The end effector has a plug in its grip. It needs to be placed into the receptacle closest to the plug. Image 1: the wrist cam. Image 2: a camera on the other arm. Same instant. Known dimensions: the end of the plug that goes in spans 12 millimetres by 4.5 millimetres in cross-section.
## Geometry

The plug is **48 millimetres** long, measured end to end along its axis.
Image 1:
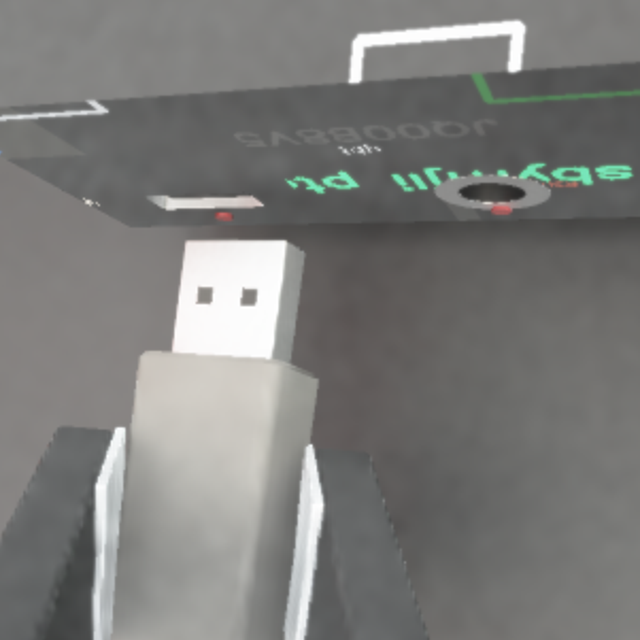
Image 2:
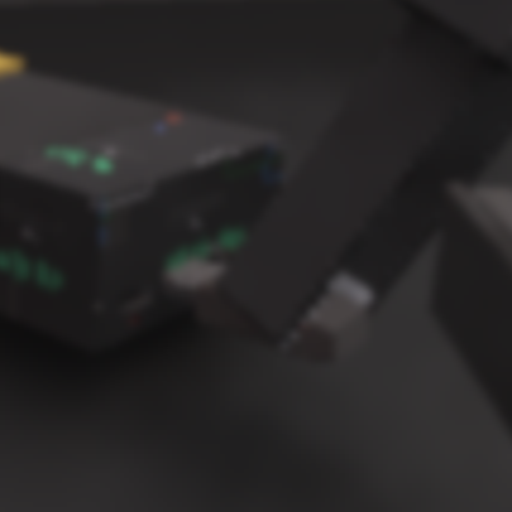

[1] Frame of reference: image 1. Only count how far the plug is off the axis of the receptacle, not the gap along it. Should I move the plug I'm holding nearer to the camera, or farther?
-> I should move it farther.
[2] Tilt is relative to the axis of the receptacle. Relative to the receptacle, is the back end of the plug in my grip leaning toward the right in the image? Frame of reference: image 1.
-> No
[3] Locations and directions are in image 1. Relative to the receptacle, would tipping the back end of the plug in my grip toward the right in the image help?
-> Yes
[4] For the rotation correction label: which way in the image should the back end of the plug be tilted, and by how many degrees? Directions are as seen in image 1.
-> Right, 3°
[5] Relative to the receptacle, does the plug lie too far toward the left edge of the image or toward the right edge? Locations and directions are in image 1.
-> It lies too far toward the right edge.
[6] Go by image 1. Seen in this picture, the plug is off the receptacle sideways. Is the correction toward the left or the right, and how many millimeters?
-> Toward the left, 4.7 mm
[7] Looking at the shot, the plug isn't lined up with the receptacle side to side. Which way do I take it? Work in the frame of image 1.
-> Left
